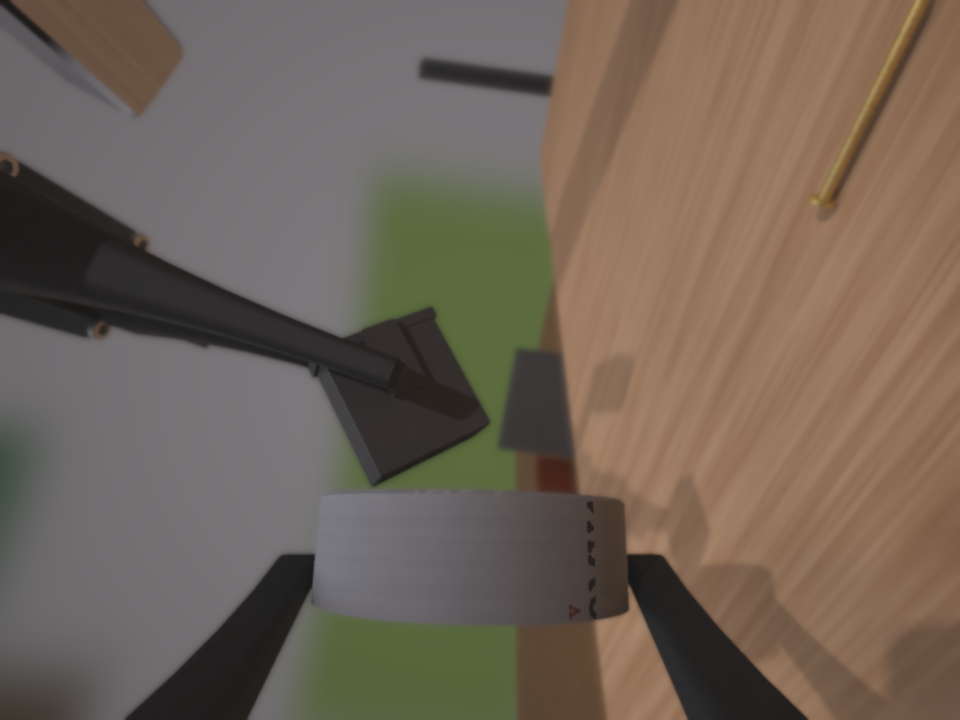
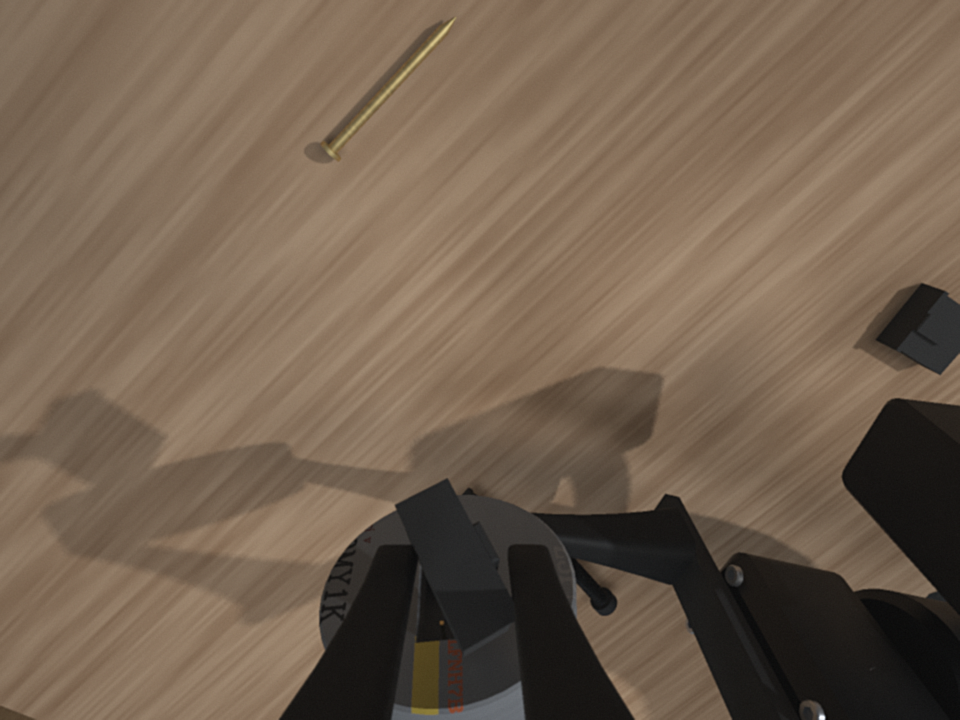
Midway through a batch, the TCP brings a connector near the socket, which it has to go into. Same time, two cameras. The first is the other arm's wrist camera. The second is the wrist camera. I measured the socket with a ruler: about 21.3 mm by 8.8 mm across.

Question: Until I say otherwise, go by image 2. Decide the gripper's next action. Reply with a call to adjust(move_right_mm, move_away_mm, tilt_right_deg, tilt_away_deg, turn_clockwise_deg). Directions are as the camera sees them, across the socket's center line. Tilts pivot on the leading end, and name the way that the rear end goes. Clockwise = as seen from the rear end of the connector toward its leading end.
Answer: adjust(-3.1, 5.7, 0, 30, 25)

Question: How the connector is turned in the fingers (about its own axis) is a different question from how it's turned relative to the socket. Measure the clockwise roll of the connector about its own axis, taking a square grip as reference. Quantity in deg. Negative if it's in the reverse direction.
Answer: -28

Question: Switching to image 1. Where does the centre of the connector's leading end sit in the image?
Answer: [432, 455]

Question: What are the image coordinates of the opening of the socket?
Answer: [463, 498]

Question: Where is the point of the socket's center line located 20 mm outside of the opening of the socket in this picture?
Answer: [467, 384]

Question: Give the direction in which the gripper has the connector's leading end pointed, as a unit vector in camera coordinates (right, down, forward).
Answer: [0.48, 0.86, -0.19]

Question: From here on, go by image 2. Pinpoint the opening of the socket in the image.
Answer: [441, 590]

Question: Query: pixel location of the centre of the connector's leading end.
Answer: [457, 586]

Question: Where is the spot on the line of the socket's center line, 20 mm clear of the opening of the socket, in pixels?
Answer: [426, 514]

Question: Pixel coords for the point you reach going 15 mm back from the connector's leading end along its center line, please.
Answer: [456, 569]

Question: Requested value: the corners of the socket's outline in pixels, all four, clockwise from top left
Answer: [420, 549], [462, 545], [465, 638], [415, 643]

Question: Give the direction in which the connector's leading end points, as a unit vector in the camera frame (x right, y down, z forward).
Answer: [-0.02, 0.51, 0.86]

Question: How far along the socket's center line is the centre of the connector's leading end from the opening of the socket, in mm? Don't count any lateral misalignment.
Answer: 7 mm

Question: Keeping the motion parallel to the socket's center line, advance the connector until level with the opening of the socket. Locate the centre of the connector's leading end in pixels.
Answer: [461, 611]

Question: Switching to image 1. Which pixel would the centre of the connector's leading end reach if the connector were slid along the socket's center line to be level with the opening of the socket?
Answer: [430, 496]
